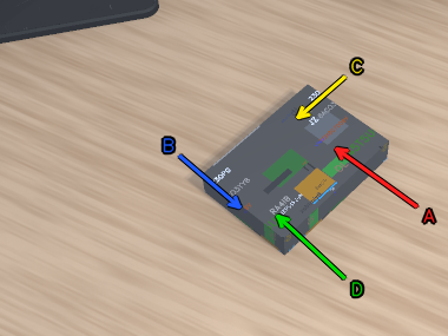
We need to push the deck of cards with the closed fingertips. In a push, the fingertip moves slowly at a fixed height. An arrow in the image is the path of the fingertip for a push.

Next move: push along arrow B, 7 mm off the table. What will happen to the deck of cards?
It slides, and turns counterclockwise by about 25° (seen from above).
